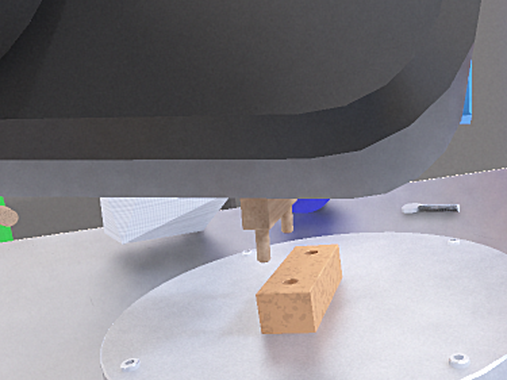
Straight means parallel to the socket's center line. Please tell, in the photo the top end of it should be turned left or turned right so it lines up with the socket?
left
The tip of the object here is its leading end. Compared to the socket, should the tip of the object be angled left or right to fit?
Right.
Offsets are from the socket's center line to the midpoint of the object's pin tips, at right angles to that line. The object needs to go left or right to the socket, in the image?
Right
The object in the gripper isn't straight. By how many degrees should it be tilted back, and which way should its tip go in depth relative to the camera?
3°, tip toward the camera
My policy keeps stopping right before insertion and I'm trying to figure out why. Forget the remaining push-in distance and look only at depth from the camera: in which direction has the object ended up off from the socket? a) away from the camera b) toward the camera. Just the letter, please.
b
